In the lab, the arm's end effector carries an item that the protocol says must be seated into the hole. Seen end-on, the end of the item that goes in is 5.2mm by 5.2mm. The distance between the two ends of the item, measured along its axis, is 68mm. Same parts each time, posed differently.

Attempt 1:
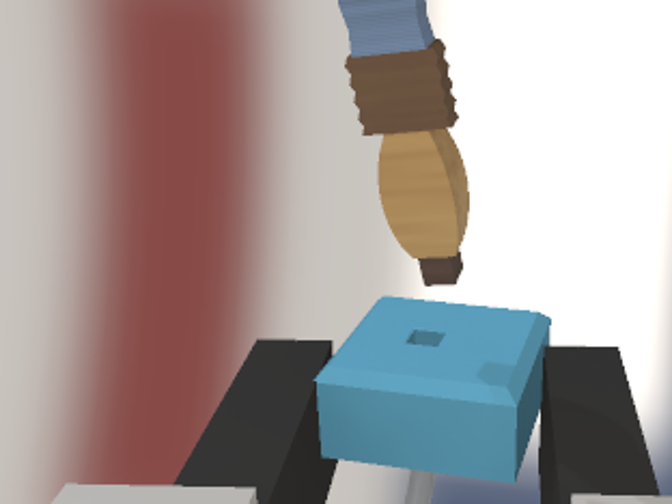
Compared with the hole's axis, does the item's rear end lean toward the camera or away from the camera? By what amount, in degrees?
toward, 5°
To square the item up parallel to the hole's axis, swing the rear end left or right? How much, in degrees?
right, 10°
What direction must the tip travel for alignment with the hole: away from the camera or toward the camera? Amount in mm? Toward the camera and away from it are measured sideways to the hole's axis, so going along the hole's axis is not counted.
away, 3 mm
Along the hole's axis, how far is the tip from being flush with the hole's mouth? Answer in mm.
12 mm

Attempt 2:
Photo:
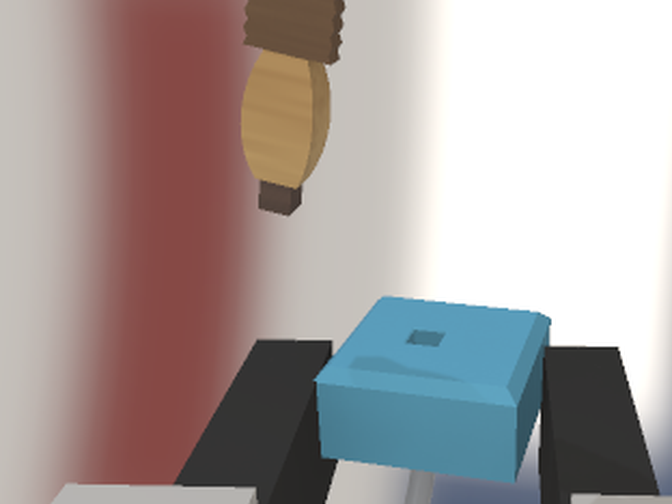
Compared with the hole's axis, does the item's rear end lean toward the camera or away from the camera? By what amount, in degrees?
toward, 5°
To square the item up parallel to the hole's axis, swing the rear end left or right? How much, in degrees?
left, 9°
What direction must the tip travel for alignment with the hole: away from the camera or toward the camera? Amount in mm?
toward, 9 mm
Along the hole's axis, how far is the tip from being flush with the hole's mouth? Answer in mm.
21 mm

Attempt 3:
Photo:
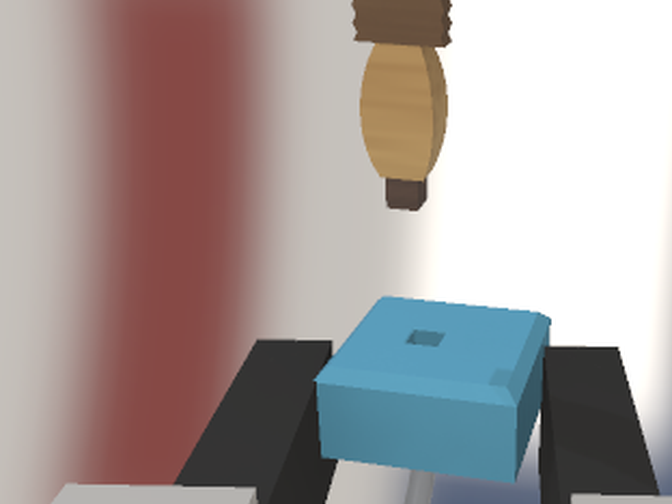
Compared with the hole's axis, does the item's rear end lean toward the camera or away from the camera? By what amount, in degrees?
toward, 3°
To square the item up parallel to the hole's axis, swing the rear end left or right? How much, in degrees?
0°
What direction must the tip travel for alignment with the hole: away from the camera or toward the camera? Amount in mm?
toward, 3 mm
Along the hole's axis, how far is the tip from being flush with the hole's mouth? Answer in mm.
22 mm

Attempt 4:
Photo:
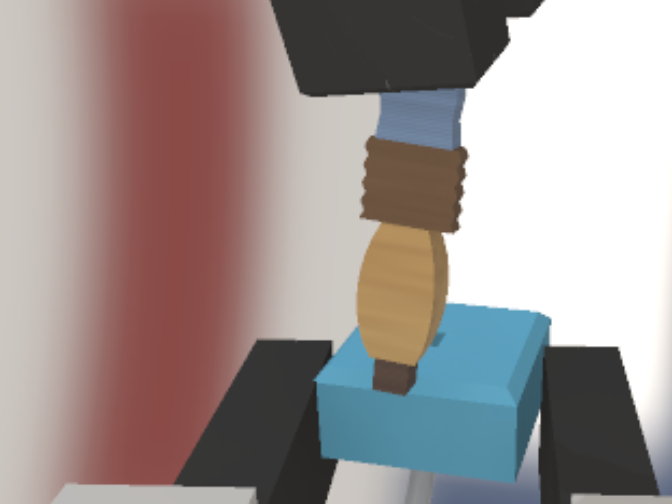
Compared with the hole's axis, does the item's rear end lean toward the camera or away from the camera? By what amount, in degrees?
away, 7°
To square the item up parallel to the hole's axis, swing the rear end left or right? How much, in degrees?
left, 7°
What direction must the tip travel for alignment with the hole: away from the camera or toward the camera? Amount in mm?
away, 18 mm
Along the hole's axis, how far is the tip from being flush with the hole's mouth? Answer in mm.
1 mm

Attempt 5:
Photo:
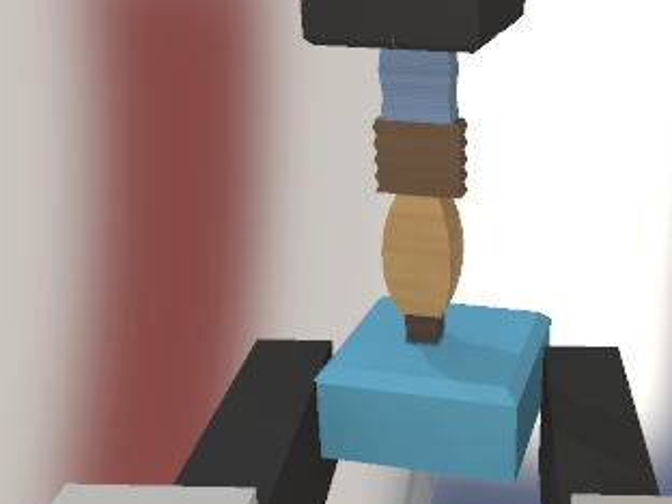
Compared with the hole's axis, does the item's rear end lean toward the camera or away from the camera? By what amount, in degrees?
0°
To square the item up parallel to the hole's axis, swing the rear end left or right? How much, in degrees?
0°
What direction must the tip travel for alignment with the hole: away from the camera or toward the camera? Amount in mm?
0 mm
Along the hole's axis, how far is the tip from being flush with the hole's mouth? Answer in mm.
0 mm

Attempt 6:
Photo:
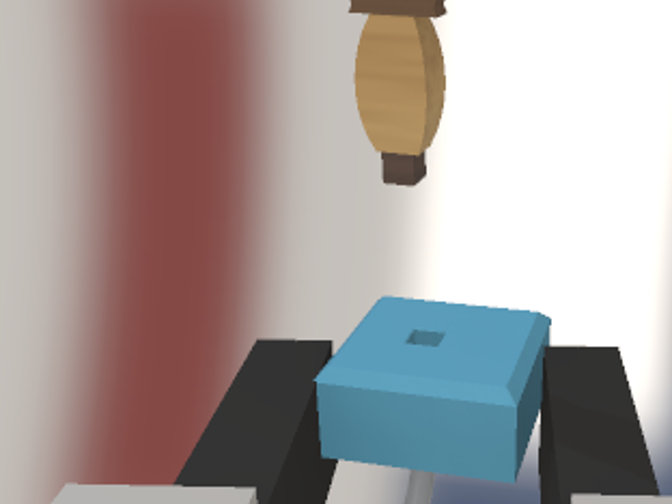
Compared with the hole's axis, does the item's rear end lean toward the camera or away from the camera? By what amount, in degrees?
toward, 1°
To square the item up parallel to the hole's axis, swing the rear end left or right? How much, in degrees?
0°
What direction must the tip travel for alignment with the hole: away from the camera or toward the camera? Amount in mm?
toward, 3 mm
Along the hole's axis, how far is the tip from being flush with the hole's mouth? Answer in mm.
26 mm
